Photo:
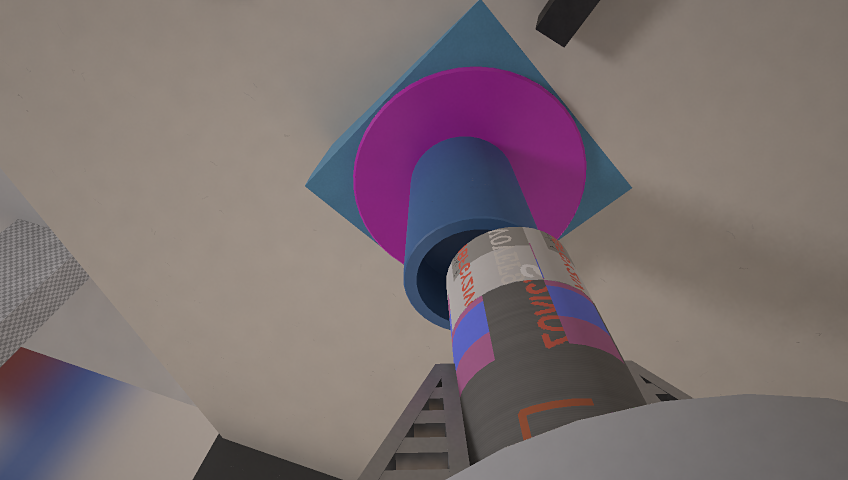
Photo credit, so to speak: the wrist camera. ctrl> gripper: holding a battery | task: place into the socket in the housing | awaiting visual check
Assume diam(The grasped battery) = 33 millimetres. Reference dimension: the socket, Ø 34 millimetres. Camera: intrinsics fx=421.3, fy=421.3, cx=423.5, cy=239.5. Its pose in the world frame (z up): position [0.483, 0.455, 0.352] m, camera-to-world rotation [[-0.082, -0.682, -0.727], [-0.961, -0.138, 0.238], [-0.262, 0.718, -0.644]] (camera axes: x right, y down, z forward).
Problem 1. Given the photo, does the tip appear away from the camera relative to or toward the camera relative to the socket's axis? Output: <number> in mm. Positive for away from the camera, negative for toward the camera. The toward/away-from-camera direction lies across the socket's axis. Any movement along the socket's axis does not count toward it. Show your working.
Tip at [508, 278], socket at [476, 280]
Gap along the axis ≈ 5.0 mm
Pushed straight in, it lands at [505, 267]
Its miss has a component of 7.8 px toward the camera
Scale that way ≈ 2.84 px/mm
Offset = 7.8 / 2.84 = 2.7 mm
Answer: -2.7

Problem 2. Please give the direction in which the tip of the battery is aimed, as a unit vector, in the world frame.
[-0.23, 0.29, -0.93]

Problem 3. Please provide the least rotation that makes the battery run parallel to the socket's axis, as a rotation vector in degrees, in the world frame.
[-1, 1, 1]

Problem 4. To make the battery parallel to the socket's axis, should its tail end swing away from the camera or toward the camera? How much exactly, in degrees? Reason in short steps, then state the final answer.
If it were straight, the battery would be seen about 39° from end-on
It's seen about 40° from end-on
Its tail end leans 40 - 39 = 1° away from the camera, so its tip points toward the camera
Answer: Toward, 1°

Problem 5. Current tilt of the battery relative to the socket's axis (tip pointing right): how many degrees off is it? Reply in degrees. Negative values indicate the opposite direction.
-1

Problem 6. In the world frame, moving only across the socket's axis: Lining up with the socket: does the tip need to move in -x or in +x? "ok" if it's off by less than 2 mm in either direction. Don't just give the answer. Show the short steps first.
Move right ≈ -8.4 mm, along [0.16, -0.94, -0.31]
Move away from the camera ≈ 2.7 mm, along [-0.96, -0.22, 0.18]
x: -8.4 × 0.16 + 2.7 × -0.96 = -3.9 mm
Answer: -x

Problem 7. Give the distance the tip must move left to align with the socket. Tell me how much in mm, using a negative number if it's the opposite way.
+8.4

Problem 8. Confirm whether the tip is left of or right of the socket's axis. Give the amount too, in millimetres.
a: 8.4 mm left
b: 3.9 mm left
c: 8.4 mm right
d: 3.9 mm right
c

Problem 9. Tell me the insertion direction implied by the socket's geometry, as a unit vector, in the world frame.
[-0.24, 0.27, -0.93]
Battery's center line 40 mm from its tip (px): [548, 414]
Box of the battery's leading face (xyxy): [446, 226, 571, 323]
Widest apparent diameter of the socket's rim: 121 px
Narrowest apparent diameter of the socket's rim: 95 px
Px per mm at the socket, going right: 3.6
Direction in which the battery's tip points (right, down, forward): [-0.02, -0.55, 0.83]
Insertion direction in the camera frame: [0.01, -0.54, 0.84]
